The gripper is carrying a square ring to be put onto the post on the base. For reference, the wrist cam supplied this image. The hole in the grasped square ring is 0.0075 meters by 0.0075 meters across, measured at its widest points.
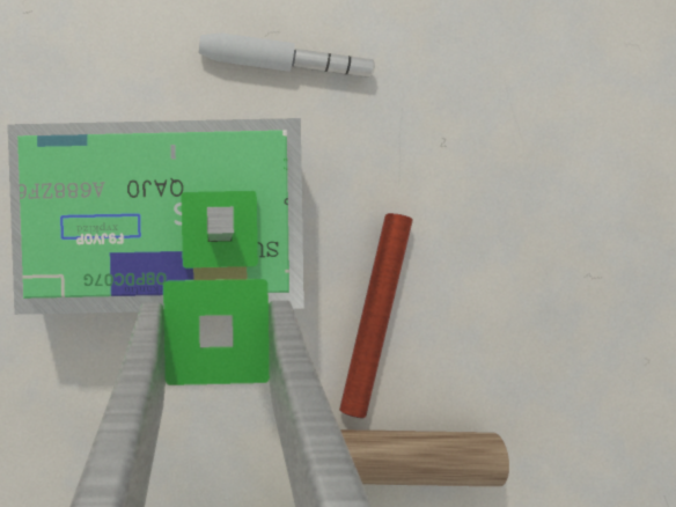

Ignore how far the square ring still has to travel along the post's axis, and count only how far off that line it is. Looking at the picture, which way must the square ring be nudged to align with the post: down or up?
Up
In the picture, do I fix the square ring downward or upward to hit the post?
Fix it upward in the picture.
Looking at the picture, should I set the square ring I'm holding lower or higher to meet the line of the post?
higher
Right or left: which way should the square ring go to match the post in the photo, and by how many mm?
Right, 1.1 mm
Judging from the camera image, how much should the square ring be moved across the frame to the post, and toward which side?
1.1 mm toward the right
